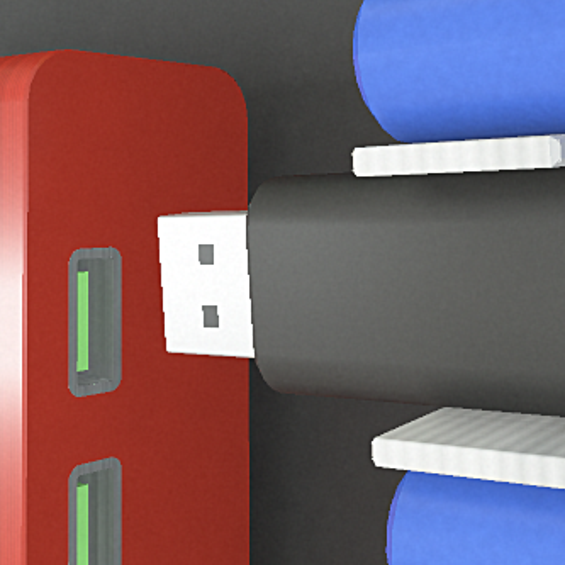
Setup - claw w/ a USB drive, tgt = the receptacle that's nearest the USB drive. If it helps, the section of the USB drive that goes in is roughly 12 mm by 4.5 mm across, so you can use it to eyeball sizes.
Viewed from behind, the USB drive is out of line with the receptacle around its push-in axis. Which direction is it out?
Counterclockwise
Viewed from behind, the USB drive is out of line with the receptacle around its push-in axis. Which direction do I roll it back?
Clockwise
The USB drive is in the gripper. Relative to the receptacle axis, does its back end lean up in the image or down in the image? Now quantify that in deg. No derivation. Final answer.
1.4 degrees up
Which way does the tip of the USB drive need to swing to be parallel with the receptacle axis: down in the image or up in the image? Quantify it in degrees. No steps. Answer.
1.4 degrees up
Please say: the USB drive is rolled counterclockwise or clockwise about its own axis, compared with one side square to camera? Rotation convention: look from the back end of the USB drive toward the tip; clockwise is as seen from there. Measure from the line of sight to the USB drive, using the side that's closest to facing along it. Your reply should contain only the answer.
Counterclockwise
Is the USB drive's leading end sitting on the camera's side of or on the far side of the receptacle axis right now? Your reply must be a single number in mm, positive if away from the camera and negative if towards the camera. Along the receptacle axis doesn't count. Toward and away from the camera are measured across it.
-4
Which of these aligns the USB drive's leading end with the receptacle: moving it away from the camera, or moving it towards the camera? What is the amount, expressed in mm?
4 mm away
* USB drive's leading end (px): [178, 281]
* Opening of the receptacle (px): [95, 320]
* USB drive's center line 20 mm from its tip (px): [361, 284]
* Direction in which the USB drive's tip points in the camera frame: [-0.81, 0.06, 0.59]
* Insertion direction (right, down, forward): [-0.81, 0.03, 0.59]
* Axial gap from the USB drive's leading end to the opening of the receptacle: 14 mm
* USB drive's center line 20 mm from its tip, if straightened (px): [360, 290]
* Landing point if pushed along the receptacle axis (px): [71, 275]
